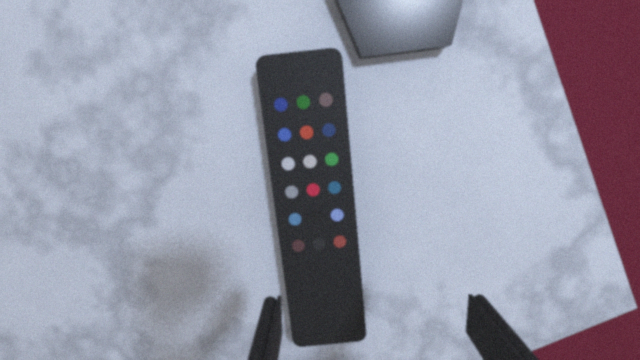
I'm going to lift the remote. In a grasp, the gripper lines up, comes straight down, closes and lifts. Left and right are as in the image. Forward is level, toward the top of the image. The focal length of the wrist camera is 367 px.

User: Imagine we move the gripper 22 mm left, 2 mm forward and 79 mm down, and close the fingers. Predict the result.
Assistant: The fingers miss it, and close on air.
